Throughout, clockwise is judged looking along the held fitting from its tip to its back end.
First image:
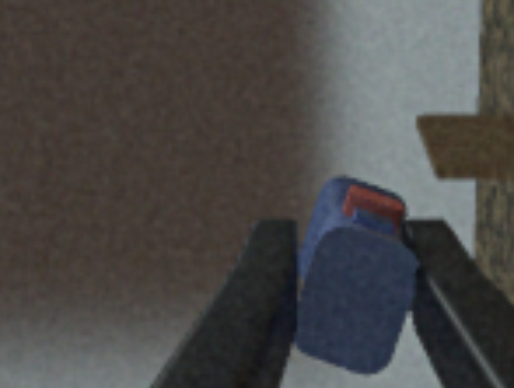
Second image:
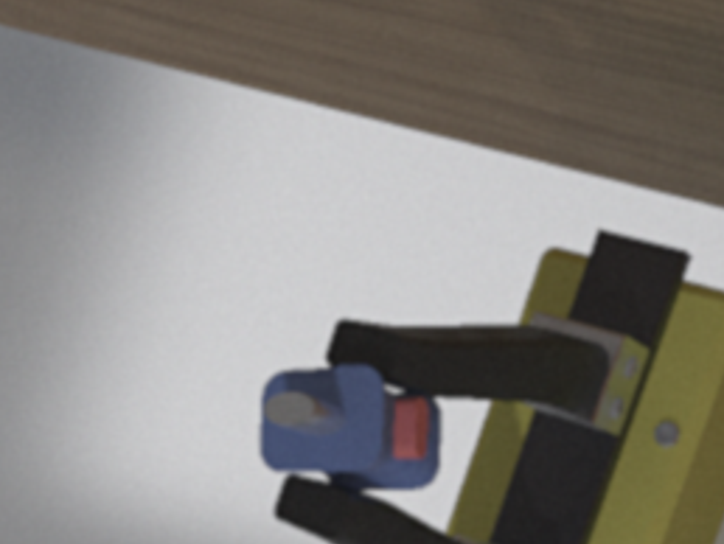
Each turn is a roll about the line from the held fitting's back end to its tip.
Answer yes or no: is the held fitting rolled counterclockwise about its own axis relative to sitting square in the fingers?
yes
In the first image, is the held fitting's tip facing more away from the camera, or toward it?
away
